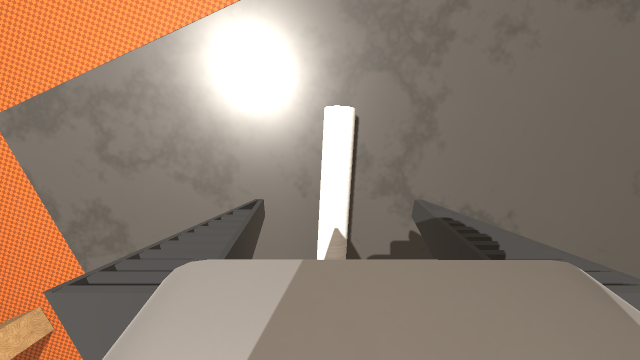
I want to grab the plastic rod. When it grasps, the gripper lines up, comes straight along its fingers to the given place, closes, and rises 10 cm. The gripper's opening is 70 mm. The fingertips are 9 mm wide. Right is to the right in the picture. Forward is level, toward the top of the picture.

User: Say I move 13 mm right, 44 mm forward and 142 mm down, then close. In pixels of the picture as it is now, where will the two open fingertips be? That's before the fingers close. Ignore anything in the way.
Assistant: [306, 132] and [373, 132]

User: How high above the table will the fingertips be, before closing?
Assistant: 34 mm

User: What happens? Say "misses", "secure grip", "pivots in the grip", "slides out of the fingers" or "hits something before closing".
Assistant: slides out of the fingers

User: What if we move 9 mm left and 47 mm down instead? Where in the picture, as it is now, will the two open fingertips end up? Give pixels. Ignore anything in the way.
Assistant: [266, 189] and [371, 190]

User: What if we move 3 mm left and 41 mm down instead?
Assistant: [274, 191] and [383, 191]

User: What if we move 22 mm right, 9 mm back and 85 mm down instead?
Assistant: [313, 192] and [397, 192]

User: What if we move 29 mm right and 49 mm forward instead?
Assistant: [327, 99] and [484, 100]
